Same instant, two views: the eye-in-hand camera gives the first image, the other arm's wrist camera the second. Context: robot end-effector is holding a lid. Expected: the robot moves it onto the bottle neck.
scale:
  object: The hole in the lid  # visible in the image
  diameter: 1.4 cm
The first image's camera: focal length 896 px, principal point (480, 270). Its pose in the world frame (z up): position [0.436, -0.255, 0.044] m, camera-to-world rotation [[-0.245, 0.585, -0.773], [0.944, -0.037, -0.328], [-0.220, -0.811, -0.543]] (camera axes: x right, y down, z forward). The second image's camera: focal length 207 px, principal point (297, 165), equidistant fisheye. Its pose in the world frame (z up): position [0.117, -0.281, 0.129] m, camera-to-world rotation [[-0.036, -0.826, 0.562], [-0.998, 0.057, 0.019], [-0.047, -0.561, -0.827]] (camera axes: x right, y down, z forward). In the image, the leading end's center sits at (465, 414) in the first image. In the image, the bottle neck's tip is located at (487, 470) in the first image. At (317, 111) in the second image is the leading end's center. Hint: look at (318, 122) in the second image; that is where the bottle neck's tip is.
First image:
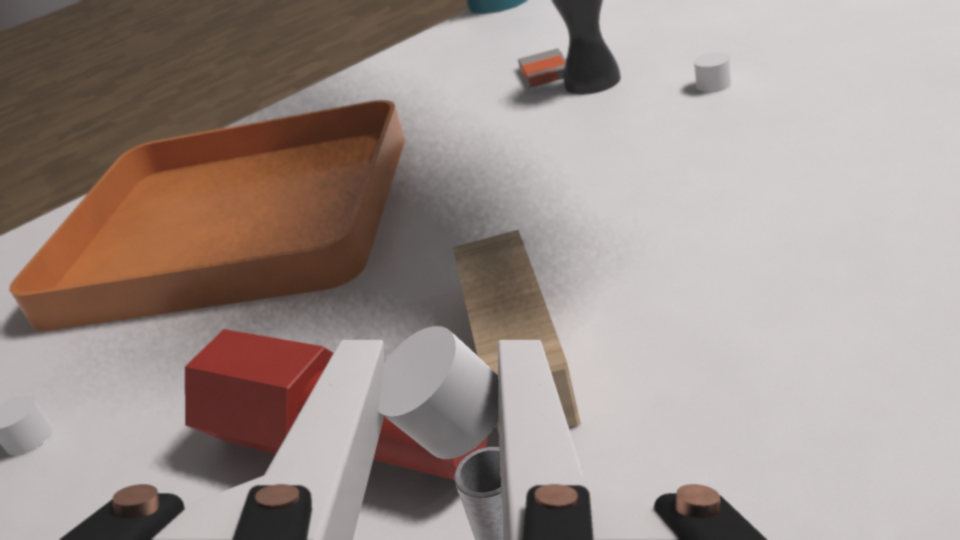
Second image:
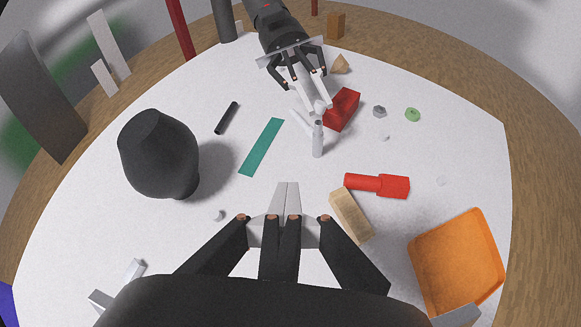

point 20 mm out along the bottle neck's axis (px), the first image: (462, 391)
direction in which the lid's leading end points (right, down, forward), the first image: [0.60, 0.61, 0.52]
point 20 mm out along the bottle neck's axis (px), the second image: (319, 111)
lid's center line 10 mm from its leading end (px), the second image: (320, 105)
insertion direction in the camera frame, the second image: [0.05, 0.56, 0.83]
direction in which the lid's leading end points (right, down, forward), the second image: [-0.32, 0.69, 0.65]
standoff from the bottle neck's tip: 17.9 mm
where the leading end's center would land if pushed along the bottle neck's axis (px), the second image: (317, 120)
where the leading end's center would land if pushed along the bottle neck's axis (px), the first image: (488, 485)
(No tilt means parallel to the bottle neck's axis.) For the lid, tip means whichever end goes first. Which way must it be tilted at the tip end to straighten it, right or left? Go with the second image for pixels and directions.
right
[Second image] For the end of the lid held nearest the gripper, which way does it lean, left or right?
right
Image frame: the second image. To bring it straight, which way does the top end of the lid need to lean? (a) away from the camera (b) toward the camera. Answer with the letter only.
b
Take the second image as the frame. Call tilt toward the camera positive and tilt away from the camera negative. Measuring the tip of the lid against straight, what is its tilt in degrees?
+15°
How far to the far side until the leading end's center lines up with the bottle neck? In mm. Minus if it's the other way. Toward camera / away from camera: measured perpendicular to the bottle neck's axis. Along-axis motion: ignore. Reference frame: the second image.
-3.3
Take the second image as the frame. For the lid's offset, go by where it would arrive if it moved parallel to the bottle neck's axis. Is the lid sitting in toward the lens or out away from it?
out
